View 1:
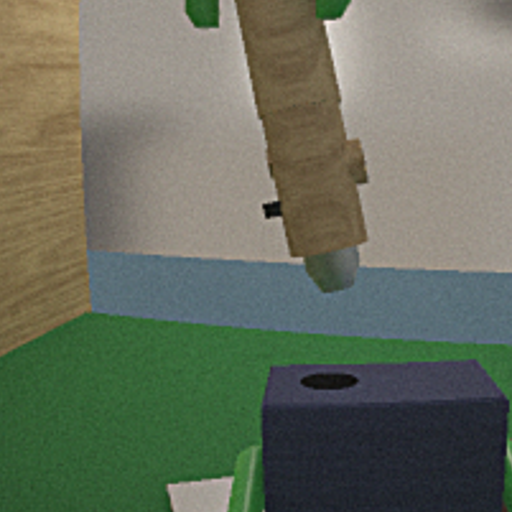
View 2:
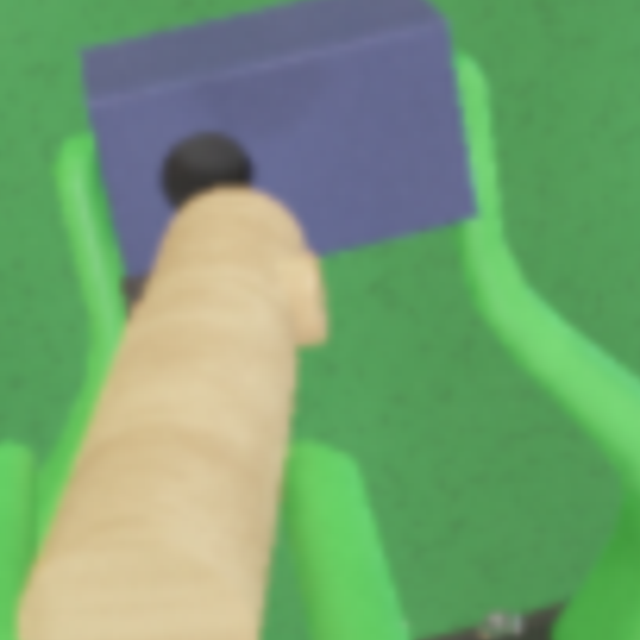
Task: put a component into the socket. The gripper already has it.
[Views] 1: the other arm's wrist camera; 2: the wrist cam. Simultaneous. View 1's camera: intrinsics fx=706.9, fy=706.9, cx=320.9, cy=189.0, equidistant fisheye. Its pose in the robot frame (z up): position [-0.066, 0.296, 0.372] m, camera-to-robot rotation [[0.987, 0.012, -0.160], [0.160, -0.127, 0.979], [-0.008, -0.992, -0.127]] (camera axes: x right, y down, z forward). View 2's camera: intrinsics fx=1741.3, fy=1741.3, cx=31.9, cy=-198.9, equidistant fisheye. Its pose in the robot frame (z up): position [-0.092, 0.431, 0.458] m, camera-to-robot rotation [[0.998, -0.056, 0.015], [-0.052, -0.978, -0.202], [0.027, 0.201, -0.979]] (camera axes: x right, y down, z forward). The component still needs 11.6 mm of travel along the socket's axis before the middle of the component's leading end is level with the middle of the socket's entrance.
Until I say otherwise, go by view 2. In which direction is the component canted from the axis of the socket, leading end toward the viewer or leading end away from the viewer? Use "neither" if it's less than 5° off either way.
neither
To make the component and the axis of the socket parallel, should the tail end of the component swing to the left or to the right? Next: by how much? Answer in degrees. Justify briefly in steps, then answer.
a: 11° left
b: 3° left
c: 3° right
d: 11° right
Leading end at (240, 231)
50 mm back along its center line: (140, 622)
If it were straight, that would be at (368, 631)
The difference has a component of 215.9 px to the left
At about 23.22 px/mm, that's 215.9 / 23.22 = 9.3 mm
Its tail end leans asin(9.3 / 50) = 11° that way, so its leading end points to the right
So: d
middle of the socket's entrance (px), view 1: (329, 381)
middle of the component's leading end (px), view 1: (337, 289)
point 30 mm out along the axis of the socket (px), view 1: (325, 135)
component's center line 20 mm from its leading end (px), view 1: (303, 125)
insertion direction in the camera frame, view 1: [0.02, 1.00, 0.04]
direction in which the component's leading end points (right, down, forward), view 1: [0.21, 0.98, -0.01]
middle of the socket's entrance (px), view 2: (206, 176)
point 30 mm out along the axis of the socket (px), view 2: (255, 338)
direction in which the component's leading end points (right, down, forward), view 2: [0.20, -0.11, 0.97]
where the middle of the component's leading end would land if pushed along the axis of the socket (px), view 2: (222, 177)
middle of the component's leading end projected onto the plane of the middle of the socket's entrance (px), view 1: (338, 381)
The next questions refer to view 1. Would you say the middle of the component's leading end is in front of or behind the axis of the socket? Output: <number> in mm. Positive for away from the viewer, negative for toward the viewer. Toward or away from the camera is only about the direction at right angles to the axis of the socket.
-0.3
